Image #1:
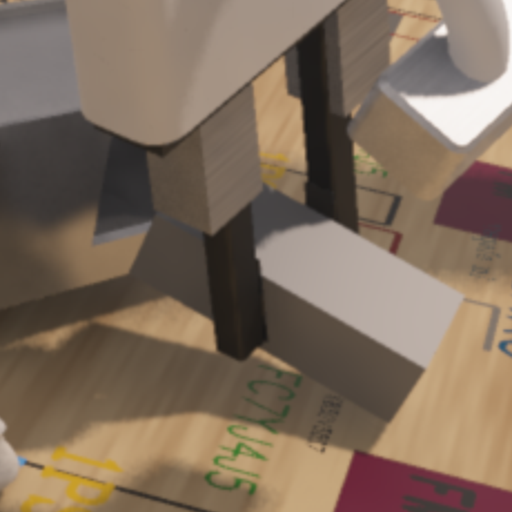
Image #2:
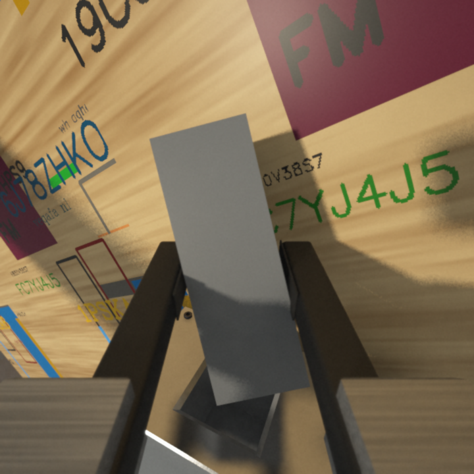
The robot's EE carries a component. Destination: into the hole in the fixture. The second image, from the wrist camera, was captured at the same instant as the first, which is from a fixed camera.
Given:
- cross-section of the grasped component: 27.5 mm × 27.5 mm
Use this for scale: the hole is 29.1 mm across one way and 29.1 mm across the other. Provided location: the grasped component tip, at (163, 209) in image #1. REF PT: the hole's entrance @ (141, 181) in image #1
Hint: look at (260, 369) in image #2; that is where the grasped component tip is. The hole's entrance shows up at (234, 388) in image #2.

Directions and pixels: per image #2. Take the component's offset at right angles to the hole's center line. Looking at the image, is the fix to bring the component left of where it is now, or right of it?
The fix is to bring it left.
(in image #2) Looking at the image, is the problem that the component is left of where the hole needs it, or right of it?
It's right of it.
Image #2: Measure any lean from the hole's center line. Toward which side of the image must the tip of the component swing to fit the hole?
Left
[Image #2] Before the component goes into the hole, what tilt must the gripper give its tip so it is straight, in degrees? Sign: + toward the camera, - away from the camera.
-24.3°
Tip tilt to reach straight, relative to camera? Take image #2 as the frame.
24.3° away from the camera.
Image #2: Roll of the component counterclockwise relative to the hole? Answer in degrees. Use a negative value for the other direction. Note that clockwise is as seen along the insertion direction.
24.3
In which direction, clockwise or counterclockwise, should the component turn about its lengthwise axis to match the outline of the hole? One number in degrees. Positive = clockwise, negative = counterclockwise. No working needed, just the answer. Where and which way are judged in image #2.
24.3
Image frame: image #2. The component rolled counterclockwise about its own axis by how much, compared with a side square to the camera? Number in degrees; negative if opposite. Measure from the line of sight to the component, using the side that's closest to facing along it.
-4.8
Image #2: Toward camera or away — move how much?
2.1 mm away from the camera.
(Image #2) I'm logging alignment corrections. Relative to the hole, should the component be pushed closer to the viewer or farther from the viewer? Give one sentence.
It should be pushed farther from the viewer.
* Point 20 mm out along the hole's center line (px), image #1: (197, 207)
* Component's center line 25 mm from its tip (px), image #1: (246, 256)
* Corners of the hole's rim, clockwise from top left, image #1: (115, 139), (185, 124), (166, 221), (97, 239)
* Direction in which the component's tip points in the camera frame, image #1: [-0.85, -0.49, 0.18]
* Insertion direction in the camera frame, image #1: [-0.68, -0.34, 0.65]
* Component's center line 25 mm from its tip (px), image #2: (243, 299)
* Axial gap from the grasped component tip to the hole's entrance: 16.1 mm
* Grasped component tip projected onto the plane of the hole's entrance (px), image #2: (256, 397)
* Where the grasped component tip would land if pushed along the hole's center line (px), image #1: (119, 188)
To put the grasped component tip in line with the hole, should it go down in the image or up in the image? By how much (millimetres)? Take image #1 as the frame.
4.3 mm up
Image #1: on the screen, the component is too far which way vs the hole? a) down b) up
a
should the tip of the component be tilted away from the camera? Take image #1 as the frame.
yes
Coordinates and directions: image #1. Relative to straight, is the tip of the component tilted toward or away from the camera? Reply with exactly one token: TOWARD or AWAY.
TOWARD
